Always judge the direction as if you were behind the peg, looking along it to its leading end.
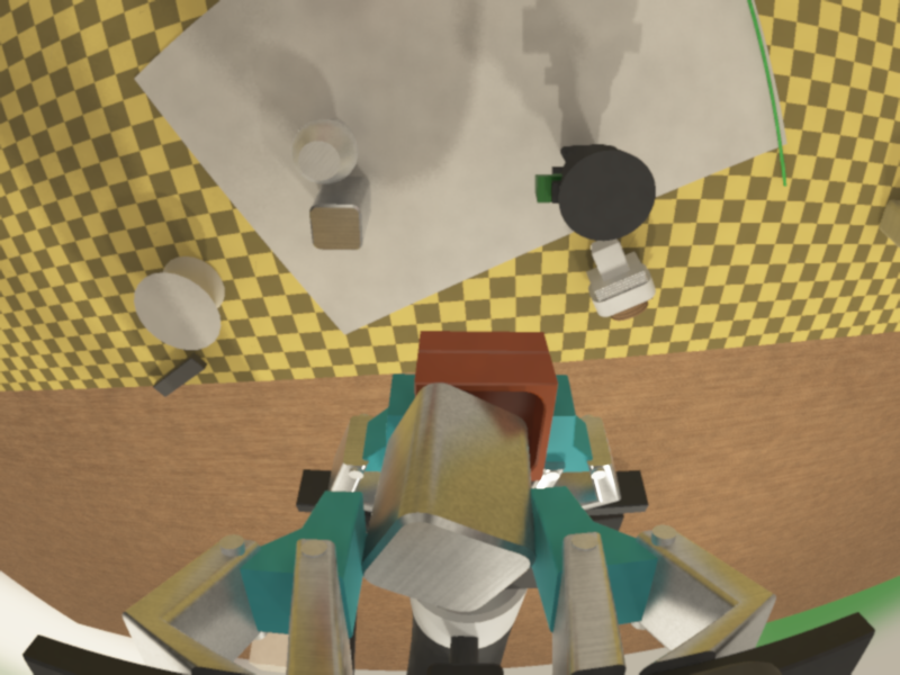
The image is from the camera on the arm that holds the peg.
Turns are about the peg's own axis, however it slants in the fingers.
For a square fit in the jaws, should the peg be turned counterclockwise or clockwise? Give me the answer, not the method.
Counterclockwise
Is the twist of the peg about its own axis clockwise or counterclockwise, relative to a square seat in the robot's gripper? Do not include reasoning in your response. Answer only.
Clockwise
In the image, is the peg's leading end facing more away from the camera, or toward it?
Away
